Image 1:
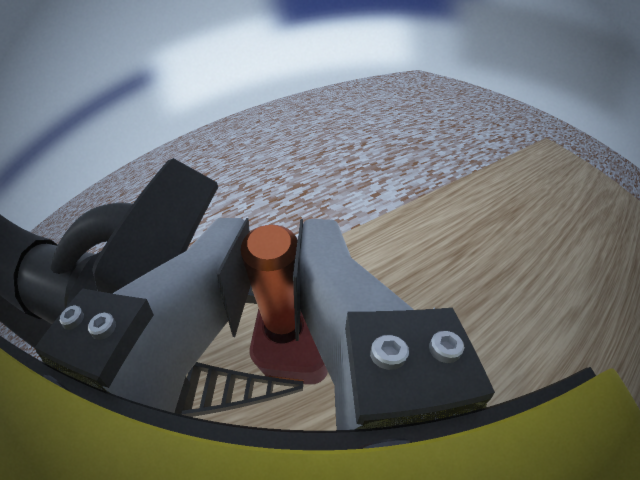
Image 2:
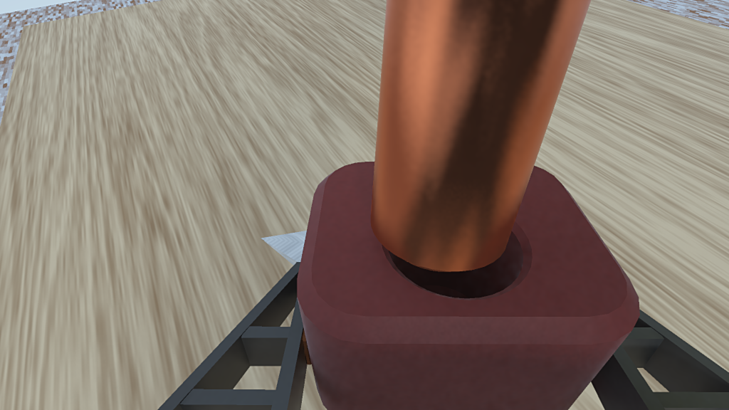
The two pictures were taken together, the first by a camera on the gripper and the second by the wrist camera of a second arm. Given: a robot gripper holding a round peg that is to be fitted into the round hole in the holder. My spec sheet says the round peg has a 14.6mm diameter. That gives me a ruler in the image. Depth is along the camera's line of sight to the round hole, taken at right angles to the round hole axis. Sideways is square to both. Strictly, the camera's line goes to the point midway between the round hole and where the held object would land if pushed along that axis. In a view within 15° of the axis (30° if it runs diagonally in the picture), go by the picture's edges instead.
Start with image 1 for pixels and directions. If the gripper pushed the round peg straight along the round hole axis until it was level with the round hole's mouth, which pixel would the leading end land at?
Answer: (282, 319)
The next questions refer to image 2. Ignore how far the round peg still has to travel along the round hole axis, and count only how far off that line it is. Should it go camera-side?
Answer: No.
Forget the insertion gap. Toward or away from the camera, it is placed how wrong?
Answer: Too much toward the camera
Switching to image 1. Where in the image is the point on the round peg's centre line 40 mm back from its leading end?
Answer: (271, 261)
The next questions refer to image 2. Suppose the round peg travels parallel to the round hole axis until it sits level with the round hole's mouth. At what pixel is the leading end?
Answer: (433, 242)
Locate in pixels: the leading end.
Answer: (434, 238)
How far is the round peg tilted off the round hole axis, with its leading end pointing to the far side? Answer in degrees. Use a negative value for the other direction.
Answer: -6
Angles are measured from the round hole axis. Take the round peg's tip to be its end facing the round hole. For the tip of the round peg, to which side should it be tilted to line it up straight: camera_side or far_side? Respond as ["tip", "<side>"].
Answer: ["tip", "far_side"]
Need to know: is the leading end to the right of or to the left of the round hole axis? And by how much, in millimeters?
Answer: Left, 2 mm
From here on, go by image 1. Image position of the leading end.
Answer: (281, 318)
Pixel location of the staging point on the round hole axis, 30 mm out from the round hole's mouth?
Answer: (267, 282)
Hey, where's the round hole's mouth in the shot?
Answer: (282, 324)
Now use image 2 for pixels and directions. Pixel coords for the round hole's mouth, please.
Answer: (454, 239)
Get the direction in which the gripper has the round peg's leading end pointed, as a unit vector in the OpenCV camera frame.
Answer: [-0.05, 0.83, 0.55]
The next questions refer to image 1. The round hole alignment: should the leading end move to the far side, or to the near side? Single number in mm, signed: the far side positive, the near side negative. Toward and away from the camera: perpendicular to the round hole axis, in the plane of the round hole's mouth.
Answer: -2
